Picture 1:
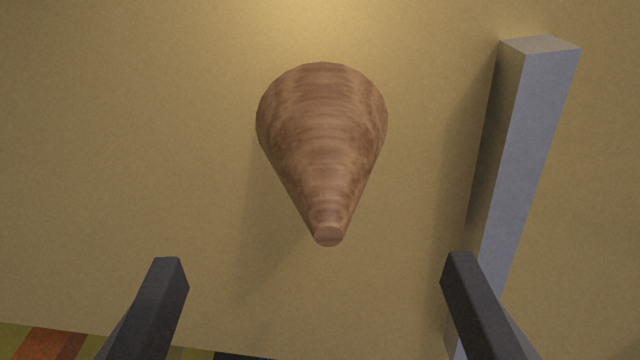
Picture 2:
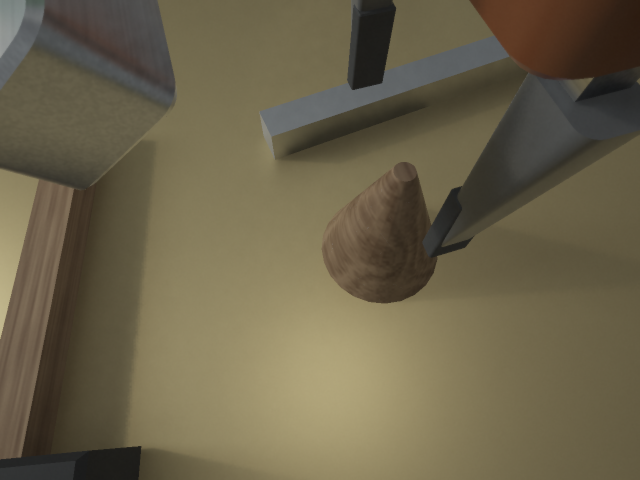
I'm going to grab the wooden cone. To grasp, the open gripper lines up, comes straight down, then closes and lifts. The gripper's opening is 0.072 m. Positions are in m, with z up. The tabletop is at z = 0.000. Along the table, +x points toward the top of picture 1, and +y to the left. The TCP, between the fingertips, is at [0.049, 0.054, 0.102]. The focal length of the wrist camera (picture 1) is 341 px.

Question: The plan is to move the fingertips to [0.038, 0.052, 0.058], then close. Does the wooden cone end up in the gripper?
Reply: Yes

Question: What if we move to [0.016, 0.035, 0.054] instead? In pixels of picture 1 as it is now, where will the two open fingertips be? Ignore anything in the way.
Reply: [276, 232] and [435, 229]

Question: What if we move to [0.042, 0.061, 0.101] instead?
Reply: [167, 284] and [413, 279]
